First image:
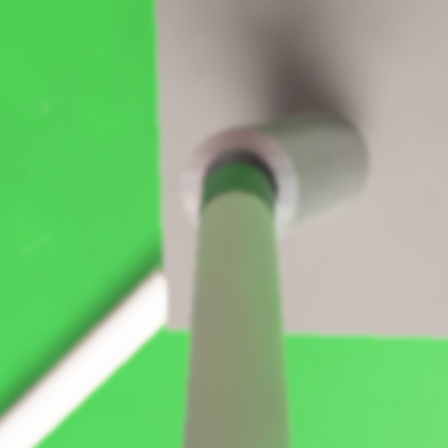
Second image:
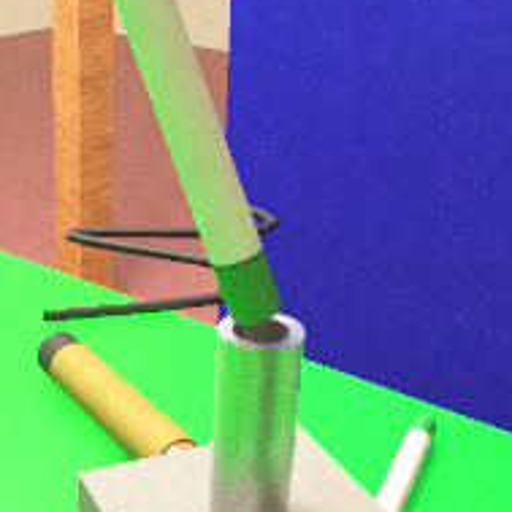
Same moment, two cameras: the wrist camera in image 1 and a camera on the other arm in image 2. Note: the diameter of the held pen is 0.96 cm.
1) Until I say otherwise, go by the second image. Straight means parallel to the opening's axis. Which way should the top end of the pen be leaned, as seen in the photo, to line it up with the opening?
Right

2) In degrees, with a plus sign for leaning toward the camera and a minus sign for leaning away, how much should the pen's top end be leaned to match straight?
+3°

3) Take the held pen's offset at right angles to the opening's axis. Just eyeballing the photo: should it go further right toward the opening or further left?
It should go further right.
